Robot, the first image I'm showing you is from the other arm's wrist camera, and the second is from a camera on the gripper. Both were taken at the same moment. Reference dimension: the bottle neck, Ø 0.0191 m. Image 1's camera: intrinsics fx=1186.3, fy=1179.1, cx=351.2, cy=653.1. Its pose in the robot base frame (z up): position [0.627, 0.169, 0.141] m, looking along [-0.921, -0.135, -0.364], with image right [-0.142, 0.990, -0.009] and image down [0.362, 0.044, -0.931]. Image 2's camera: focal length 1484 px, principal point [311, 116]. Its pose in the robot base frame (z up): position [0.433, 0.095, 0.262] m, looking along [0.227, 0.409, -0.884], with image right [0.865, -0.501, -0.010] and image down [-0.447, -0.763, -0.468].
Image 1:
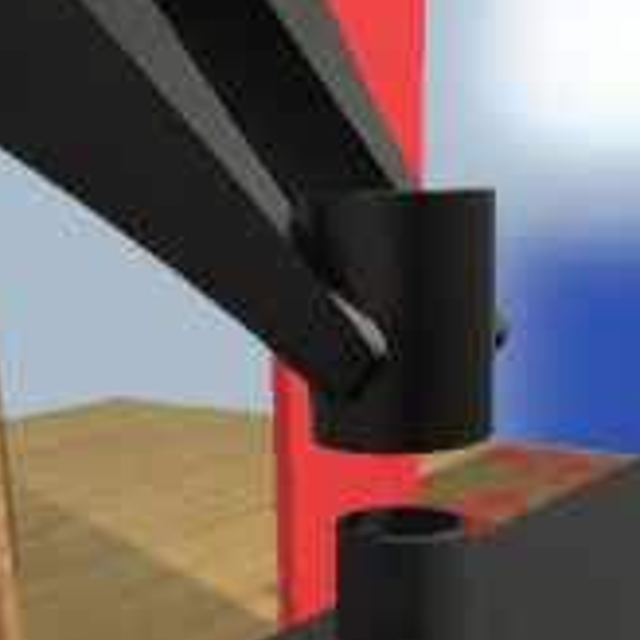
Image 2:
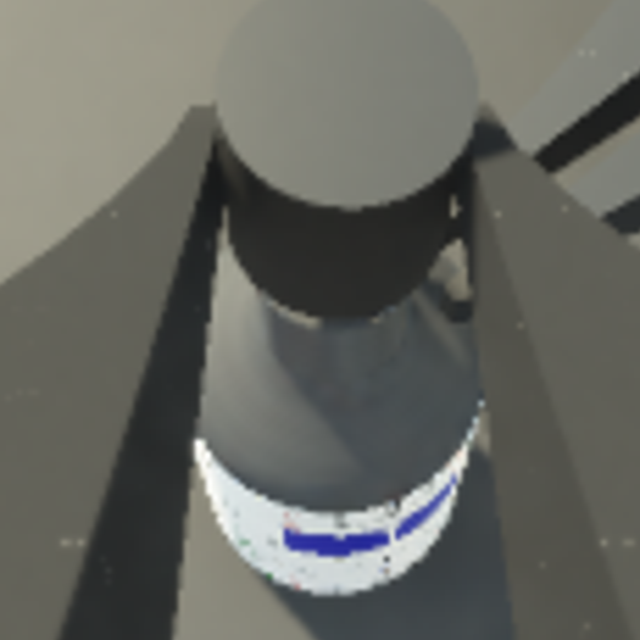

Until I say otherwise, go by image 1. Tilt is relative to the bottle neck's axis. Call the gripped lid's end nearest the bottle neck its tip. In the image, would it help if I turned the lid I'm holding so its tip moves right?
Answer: No

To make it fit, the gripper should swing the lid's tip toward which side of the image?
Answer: Left

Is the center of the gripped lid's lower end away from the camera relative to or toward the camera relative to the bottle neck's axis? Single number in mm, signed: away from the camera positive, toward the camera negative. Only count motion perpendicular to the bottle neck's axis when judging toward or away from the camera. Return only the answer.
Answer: -0.1

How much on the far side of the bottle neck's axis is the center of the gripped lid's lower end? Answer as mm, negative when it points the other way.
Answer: -0.1

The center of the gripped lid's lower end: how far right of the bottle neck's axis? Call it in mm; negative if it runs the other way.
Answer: -0.3
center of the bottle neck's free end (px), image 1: [403, 521]
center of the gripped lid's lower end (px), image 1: [402, 435]
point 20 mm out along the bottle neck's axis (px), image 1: [404, 374]
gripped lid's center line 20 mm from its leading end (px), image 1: [398, 280]
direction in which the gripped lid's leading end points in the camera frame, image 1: [0.04, 0.93, 0.38]
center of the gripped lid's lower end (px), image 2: [335, 216]
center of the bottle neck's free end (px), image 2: [333, 255]
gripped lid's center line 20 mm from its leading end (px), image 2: [342, 136]
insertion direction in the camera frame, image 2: [0.01, 0.47, 0.88]
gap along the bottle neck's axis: 12.0 mm
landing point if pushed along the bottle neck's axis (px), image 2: [335, 257]
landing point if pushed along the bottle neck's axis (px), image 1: [401, 521]
